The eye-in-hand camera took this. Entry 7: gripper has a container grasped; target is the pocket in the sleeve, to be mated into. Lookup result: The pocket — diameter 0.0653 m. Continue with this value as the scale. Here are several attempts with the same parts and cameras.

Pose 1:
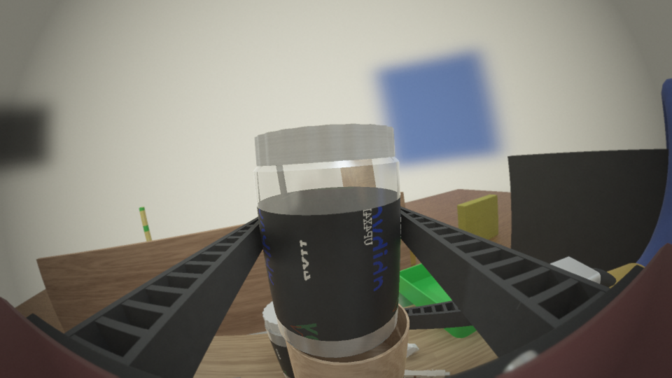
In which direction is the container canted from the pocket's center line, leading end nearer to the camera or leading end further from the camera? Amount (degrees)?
Further, 2.5°
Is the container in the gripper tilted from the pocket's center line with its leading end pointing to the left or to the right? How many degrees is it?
Left, 0.4°
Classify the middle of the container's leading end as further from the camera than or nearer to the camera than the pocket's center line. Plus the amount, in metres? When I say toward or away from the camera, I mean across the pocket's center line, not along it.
Further, 0.001 m
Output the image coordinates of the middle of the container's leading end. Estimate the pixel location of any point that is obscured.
(337, 317)
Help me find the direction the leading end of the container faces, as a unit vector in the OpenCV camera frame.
[0.06, 0.99, 0.14]
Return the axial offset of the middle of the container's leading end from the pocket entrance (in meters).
0.001 m

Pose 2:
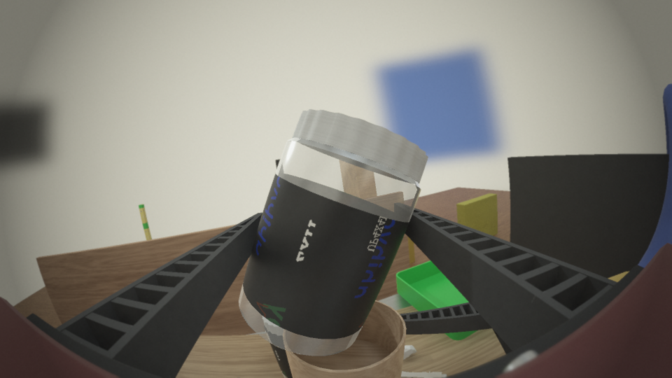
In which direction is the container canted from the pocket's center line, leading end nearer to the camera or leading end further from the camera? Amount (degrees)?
Further, 0.1°
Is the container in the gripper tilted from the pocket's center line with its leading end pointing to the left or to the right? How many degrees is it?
Left, 23.8°
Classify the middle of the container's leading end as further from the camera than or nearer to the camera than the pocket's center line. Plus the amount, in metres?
Nearer, 0.001 m
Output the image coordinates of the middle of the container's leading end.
(298, 315)
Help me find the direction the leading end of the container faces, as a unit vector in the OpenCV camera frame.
[-0.34, 0.94, 0.06]
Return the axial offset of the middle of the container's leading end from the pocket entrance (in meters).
0.012 m

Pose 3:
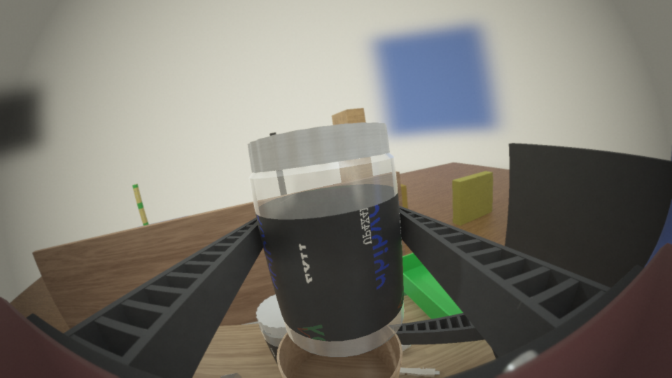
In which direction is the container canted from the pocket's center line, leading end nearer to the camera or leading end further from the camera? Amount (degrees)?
Nearer, 4.3°
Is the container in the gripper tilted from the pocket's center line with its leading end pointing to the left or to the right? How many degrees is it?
Right, 4.4°
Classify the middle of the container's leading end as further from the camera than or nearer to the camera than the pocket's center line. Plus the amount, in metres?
Further, 0.012 m
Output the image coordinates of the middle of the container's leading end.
(344, 316)
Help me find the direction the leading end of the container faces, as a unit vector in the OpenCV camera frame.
[0.14, 0.98, 0.15]
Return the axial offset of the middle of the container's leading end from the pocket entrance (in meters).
0.014 m

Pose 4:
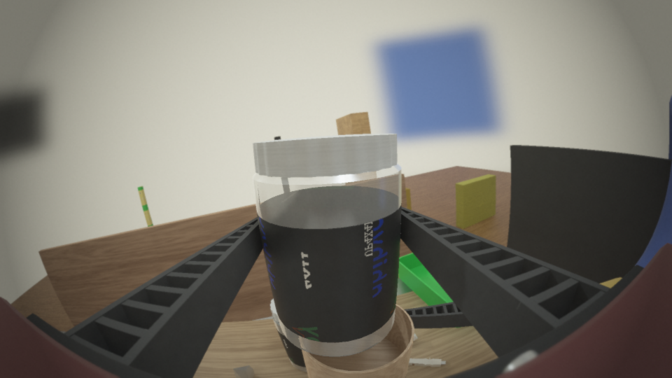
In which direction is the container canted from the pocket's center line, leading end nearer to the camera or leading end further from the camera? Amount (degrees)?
Further, 0.9°
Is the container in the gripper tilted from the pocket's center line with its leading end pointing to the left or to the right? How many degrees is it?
Left, 0.3°
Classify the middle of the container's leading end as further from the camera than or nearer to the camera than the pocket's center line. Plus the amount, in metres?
Nearer, 0.001 m
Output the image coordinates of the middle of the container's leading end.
(337, 315)
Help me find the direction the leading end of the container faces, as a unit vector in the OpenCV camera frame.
[0.06, 0.97, 0.23]
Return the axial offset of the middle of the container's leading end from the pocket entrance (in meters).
0.012 m

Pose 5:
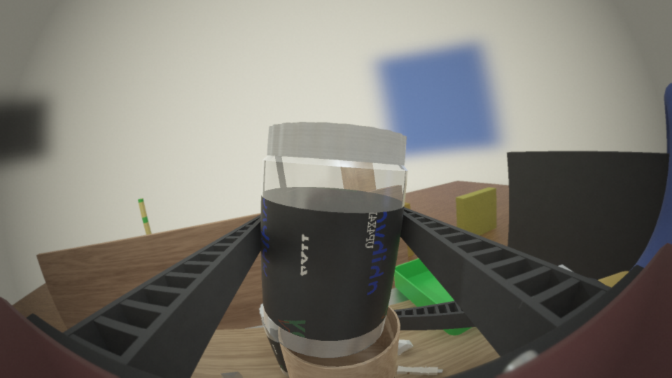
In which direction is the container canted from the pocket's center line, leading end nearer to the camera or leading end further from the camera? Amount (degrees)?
Nearer, 0.4°
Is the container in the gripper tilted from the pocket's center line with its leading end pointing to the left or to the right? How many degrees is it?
Left, 8.0°
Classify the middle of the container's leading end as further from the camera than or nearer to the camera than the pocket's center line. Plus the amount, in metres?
Nearer, 0.001 m
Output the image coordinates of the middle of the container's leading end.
(324, 318)
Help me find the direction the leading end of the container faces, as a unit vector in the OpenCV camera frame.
[-0.07, 0.99, 0.12]
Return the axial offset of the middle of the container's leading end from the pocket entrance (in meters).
0.006 m

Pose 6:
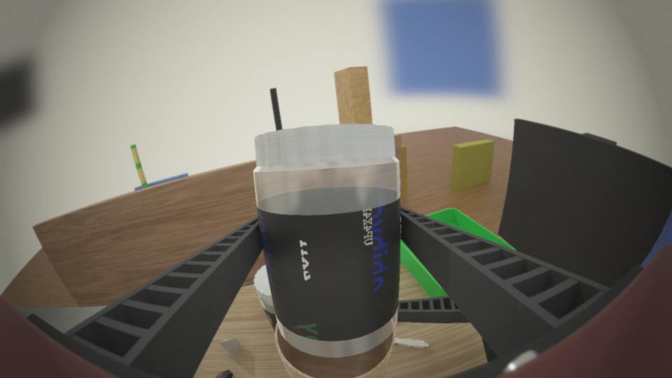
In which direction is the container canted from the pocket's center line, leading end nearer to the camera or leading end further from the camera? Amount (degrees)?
Nearer, 15.4°
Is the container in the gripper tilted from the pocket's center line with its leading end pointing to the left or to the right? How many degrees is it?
Right, 2.0°
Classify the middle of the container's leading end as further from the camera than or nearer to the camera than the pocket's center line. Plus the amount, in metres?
Further, 0.002 m
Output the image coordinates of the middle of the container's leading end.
(337, 317)
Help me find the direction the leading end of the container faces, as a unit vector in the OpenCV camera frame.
[0.06, 0.99, 0.14]
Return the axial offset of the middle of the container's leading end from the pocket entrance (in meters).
0.008 m

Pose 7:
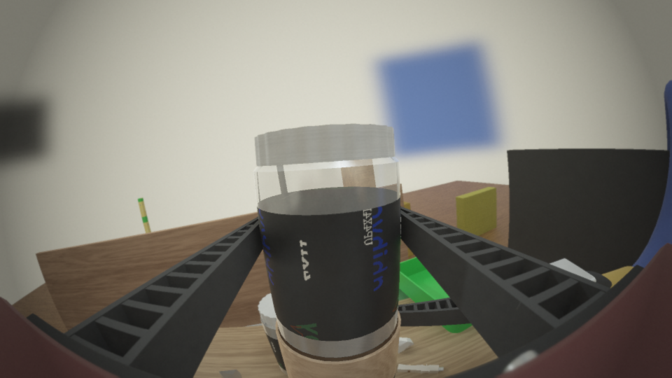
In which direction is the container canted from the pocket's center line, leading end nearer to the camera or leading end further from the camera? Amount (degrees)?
0.0°
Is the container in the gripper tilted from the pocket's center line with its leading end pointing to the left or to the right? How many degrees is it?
0.0°
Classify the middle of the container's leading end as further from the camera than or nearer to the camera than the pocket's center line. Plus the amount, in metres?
0.000 m
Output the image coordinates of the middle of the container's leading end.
(337, 317)
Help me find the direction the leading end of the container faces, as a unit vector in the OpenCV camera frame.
[0.06, 0.99, 0.14]
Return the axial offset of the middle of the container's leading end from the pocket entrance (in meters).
0.000 m

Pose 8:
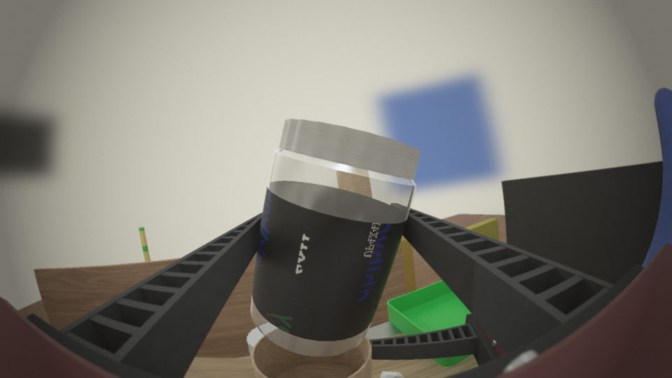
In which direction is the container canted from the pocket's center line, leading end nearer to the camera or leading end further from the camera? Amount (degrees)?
Further, 11.9°
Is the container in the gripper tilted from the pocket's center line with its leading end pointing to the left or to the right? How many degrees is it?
Left, 15.3°
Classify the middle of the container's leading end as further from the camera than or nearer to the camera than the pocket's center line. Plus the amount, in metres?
Further, 0.003 m
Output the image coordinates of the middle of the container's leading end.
(309, 315)
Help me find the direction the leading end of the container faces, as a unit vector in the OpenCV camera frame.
[-0.23, 0.96, 0.15]
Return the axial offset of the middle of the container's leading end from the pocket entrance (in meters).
0.021 m
